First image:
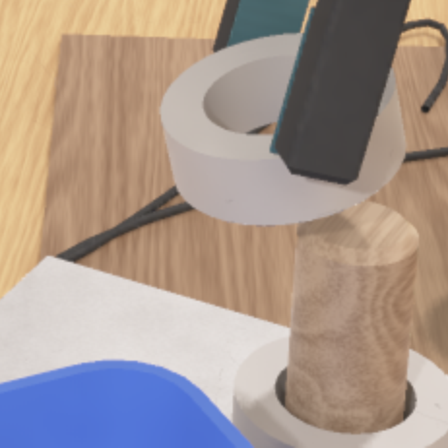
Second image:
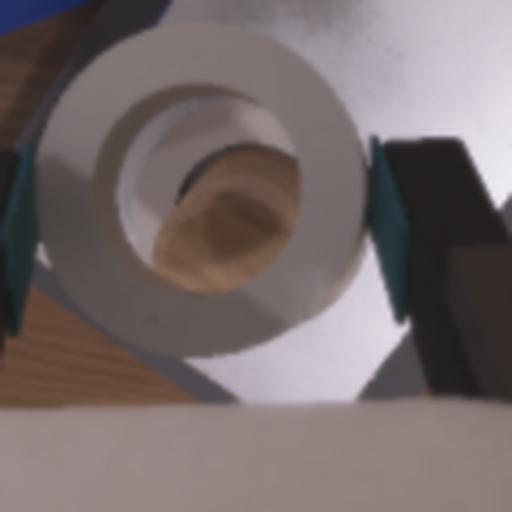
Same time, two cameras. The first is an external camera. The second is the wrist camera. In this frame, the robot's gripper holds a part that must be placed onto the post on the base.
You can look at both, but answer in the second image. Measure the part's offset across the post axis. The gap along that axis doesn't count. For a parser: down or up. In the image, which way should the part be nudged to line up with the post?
down
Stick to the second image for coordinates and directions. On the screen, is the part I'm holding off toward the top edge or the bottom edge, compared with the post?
top
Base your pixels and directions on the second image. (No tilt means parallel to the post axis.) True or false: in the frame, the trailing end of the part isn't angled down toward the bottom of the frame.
True
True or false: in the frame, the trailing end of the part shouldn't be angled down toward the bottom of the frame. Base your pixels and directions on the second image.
False
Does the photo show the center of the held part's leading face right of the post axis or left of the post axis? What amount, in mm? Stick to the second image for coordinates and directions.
0 mm
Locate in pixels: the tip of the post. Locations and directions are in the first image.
[358, 224]
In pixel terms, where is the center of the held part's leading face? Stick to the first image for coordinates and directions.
[289, 158]
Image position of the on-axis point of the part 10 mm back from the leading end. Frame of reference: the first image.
[279, 109]
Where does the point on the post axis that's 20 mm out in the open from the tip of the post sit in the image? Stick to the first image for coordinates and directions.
[366, 120]
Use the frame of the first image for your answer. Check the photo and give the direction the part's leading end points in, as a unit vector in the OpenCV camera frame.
[0.21, 0.88, 0.42]
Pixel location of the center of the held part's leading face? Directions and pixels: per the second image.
[213, 194]
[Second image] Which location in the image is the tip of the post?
[223, 267]
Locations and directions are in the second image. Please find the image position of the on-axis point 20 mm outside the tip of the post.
[203, 305]
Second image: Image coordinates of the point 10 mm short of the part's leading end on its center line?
[199, 190]
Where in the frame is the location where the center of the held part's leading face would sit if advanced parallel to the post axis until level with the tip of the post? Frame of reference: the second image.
[226, 177]
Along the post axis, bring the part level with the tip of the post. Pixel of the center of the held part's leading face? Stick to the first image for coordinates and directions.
[284, 225]
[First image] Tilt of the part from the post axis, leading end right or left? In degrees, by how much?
Right, 12 degrees
